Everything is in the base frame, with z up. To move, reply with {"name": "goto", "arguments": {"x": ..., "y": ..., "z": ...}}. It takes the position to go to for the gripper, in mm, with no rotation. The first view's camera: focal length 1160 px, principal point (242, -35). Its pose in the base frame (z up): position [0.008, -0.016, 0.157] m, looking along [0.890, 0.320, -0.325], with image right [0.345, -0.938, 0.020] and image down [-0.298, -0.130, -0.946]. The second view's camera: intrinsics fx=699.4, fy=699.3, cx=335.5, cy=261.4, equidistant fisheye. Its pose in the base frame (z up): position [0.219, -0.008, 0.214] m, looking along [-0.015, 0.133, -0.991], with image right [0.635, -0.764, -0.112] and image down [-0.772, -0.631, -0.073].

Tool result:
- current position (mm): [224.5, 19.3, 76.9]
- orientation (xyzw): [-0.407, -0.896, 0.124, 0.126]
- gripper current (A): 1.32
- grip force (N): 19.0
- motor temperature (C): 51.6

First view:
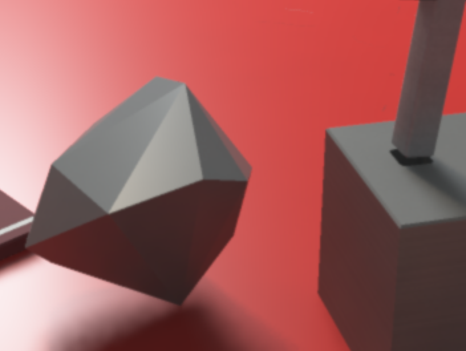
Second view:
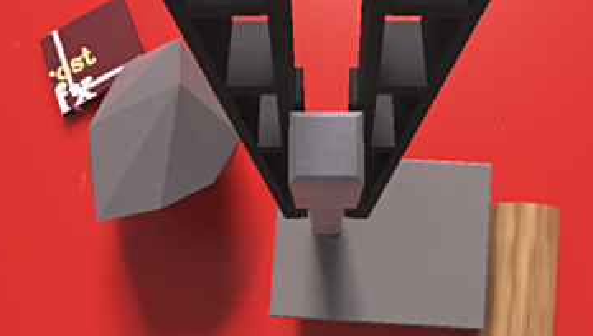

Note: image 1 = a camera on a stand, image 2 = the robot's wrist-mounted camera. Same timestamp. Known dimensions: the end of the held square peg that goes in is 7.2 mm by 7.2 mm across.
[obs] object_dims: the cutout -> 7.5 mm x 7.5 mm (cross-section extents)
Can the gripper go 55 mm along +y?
{"name": "goto", "arguments": {"x": 224.5, "y": 74.3, "z": 76.9}}
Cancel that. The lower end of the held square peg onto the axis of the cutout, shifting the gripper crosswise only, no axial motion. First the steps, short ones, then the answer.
Now at [224.5, 19.3, 76.9]
Move by [0.0, 0.1, 0.0]
x: 224.5 + 0.0 = 224.5
y: 19.3 + 0.1 = 19.4
z: 76.9 + 0.0 = 76.9
Answer: {"name": "goto", "arguments": {"x": 224.5, "y": 19.4, "z": 76.9}}
